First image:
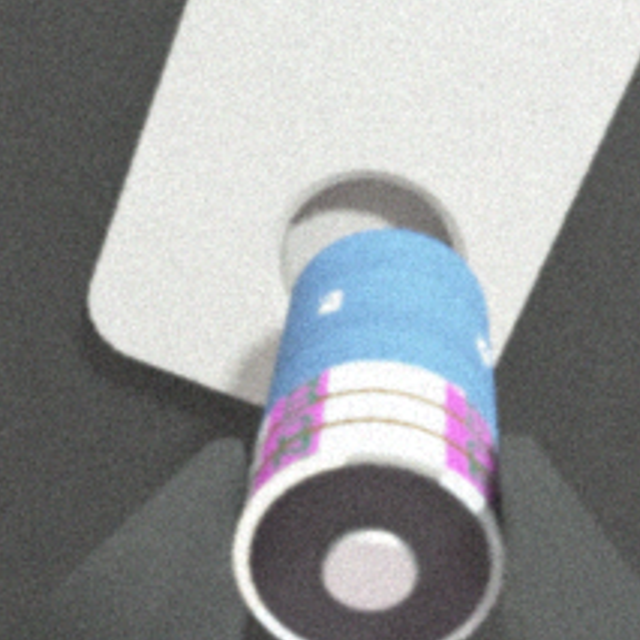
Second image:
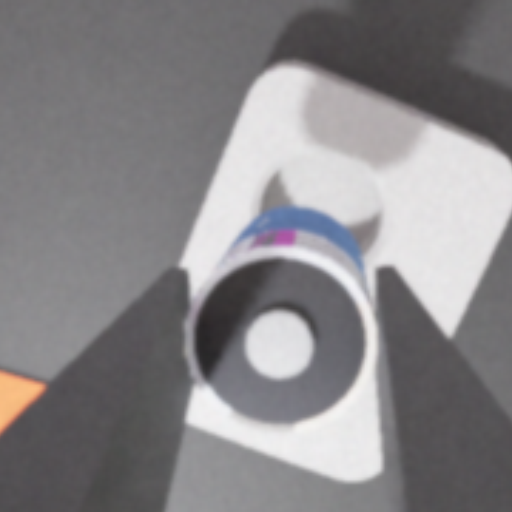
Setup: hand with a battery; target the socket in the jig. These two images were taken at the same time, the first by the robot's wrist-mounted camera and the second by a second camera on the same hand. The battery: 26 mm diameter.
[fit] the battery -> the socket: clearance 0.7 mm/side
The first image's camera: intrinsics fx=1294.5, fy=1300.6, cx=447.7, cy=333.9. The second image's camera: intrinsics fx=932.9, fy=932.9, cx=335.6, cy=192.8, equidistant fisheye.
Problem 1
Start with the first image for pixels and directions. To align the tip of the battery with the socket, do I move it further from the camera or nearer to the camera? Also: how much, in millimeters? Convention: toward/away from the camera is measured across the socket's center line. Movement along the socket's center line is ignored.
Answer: 4.0 mm further
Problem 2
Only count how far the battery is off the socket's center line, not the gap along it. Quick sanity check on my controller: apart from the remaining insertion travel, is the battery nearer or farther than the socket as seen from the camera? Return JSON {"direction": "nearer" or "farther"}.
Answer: {"direction": "nearer"}
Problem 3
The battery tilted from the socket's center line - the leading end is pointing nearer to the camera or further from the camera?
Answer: nearer
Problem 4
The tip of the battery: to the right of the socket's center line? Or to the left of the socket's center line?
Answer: right
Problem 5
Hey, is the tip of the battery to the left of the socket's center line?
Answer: no
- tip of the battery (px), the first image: (388, 319)
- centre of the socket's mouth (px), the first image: (367, 269)
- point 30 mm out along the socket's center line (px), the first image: (354, 340)
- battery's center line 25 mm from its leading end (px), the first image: (380, 424)
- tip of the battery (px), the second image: (295, 274)
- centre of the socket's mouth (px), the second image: (321, 215)
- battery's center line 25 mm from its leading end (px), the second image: (288, 303)
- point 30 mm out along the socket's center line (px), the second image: (319, 255)
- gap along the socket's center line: 31.3 mm
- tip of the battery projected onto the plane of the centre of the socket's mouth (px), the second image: (300, 230)
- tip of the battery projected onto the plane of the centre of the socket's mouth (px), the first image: (396, 248)
